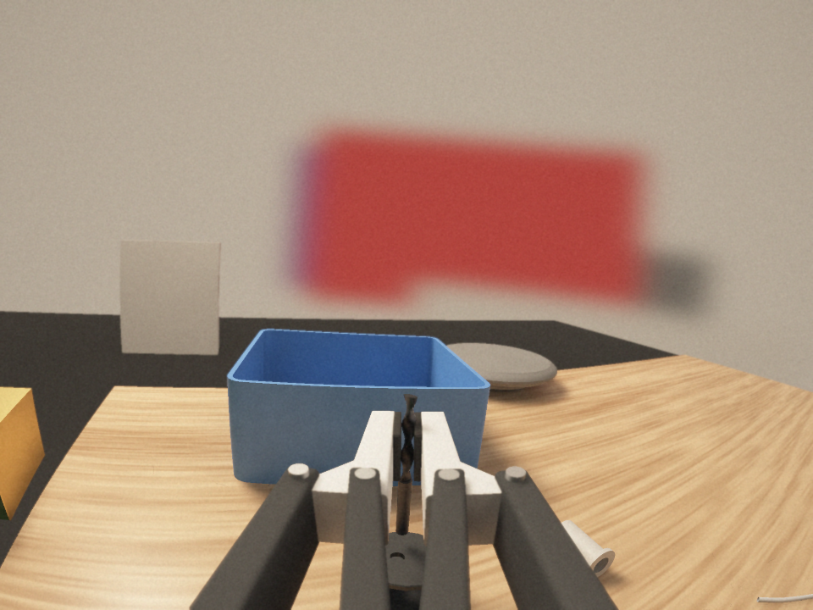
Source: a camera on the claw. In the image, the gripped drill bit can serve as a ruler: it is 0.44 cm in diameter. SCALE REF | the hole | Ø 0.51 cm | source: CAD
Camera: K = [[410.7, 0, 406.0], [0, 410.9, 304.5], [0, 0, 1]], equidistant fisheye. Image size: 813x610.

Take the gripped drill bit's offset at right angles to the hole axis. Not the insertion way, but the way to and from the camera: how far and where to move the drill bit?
7.0 mm closer to the camera

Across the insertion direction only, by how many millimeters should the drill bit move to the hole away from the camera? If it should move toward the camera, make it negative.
-7.0 mm

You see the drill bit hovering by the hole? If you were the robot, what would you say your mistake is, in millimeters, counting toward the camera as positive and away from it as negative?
-7.0 mm

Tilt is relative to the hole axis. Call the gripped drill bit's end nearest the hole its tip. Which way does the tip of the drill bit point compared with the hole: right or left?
Right

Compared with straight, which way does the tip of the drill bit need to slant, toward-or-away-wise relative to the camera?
Toward the camera

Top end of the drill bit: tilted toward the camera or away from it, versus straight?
Toward

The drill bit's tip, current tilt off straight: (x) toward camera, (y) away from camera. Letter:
y

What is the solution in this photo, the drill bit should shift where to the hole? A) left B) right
A

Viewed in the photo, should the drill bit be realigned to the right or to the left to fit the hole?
Left

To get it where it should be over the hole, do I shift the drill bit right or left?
left
